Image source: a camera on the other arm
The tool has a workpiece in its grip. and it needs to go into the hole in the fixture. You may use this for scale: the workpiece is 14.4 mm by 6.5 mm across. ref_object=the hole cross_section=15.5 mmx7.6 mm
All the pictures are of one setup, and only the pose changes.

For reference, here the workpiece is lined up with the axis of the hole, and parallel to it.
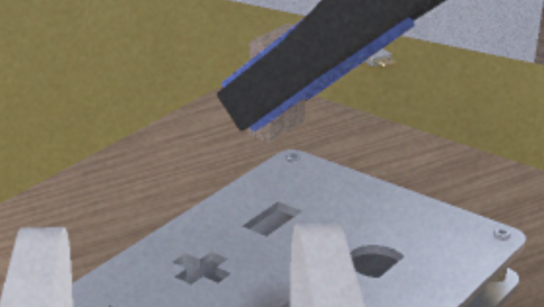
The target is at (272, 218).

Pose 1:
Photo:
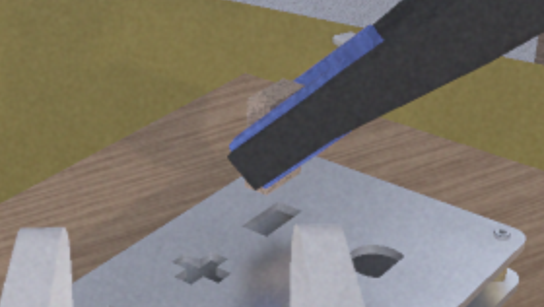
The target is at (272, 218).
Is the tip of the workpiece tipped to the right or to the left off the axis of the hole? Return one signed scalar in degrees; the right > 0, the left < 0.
0
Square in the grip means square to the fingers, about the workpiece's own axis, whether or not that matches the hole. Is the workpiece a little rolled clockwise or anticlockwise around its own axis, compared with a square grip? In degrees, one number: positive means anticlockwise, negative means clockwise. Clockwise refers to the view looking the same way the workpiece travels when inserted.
-16
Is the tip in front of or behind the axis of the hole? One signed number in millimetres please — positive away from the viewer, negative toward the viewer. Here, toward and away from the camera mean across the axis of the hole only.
0
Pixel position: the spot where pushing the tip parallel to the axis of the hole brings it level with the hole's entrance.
(271, 218)
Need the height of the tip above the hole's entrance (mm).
11 mm

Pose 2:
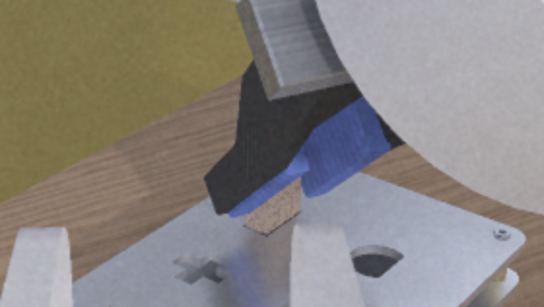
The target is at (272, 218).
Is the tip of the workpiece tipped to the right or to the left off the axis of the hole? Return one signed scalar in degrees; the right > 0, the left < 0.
0
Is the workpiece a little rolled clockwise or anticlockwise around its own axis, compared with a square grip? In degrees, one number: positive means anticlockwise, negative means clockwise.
24
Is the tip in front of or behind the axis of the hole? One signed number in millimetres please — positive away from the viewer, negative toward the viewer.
0
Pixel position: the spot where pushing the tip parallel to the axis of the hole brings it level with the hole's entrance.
(272, 218)
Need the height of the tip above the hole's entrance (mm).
0 mm

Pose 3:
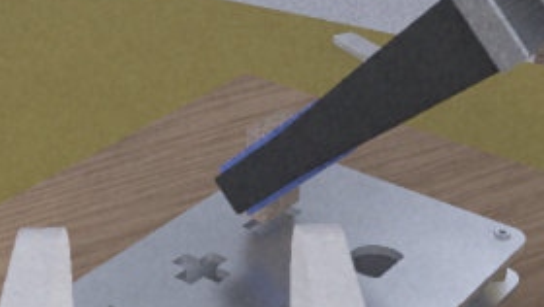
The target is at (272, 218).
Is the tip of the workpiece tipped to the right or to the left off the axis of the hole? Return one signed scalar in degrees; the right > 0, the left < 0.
0
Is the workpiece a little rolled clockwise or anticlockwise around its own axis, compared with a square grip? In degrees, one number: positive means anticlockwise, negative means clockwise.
0
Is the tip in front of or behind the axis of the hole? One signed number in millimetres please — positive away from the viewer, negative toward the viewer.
0
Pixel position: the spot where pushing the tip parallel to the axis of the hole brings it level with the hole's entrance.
(271, 218)
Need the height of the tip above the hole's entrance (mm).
3 mm

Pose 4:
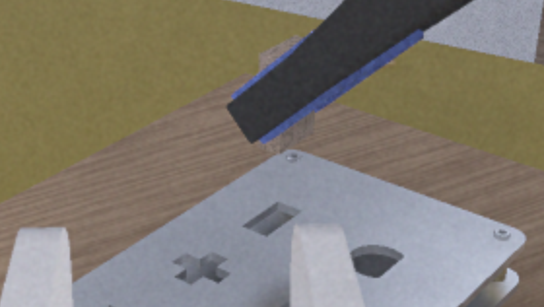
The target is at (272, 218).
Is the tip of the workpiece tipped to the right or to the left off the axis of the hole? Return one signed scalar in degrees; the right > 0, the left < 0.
0
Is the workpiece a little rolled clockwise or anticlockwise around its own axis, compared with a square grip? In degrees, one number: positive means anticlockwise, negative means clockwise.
0
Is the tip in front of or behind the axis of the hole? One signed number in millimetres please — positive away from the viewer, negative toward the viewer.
-1
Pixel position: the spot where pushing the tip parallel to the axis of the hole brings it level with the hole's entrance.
(281, 221)
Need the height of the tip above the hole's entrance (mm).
23 mm

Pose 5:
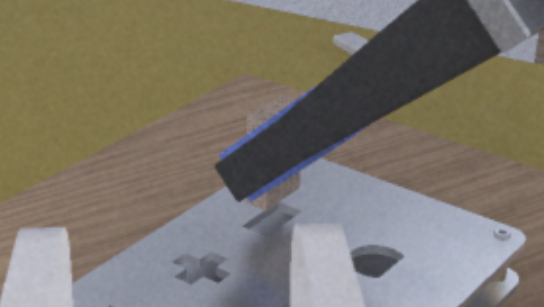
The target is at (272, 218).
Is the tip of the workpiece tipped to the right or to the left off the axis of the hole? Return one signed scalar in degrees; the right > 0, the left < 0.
0
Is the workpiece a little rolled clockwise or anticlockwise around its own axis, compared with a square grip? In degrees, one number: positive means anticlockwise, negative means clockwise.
0
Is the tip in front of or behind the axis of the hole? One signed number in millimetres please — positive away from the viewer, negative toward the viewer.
0
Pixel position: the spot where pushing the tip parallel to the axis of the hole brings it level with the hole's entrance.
(271, 217)
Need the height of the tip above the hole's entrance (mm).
7 mm

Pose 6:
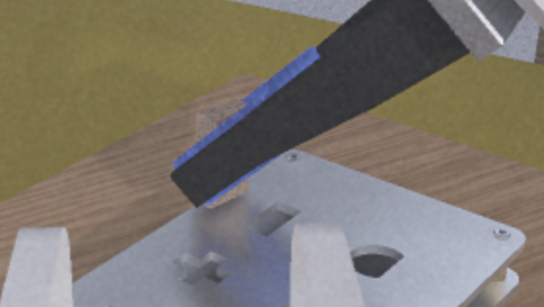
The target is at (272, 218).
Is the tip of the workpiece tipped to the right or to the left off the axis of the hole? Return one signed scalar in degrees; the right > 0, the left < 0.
-3
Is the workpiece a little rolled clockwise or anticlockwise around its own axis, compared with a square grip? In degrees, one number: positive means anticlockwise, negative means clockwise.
-15
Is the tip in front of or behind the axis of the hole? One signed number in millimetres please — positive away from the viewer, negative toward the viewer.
8
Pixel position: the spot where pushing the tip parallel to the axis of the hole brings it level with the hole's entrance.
(220, 201)
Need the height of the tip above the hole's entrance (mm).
2 mm

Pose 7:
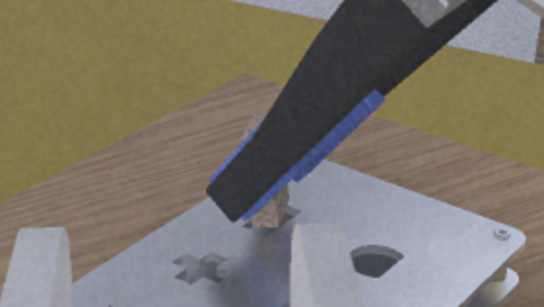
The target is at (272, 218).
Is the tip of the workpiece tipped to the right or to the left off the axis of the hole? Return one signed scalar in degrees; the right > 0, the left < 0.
9
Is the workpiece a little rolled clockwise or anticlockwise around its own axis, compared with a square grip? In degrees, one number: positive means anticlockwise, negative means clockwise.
24
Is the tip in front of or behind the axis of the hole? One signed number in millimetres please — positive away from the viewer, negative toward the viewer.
0
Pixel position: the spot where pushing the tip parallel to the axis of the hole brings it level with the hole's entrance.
(271, 218)
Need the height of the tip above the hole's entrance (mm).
2 mm
